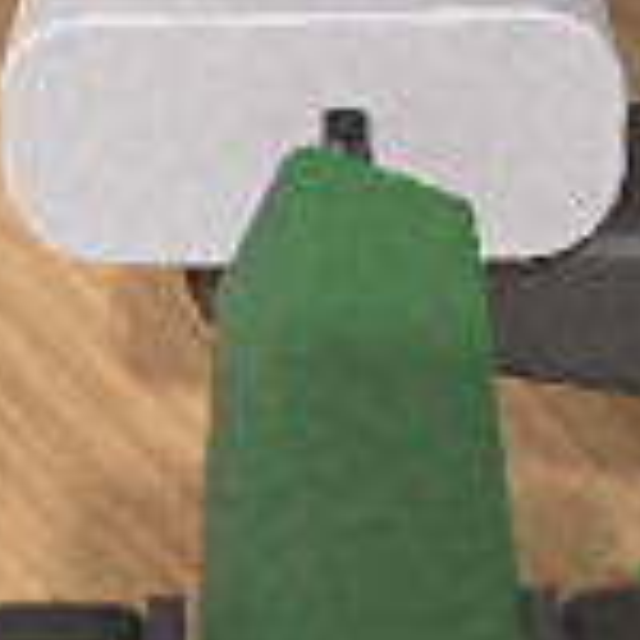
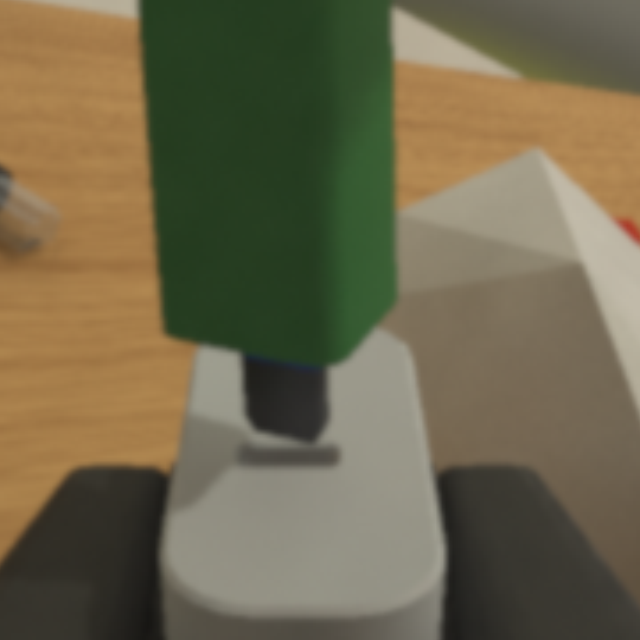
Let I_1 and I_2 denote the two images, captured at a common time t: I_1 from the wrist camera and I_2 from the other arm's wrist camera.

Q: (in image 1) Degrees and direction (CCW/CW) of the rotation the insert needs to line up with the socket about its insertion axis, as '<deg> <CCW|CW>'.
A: 25 CCW
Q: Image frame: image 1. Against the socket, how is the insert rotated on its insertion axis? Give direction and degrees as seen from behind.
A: Clockwise 25°
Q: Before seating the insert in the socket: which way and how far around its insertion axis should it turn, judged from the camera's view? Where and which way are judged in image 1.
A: counterclockwise 25°
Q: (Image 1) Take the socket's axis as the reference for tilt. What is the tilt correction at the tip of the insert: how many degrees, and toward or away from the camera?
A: 2° away from the camera
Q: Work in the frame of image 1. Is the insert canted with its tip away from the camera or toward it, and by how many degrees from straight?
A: Tip toward the camera, 2°
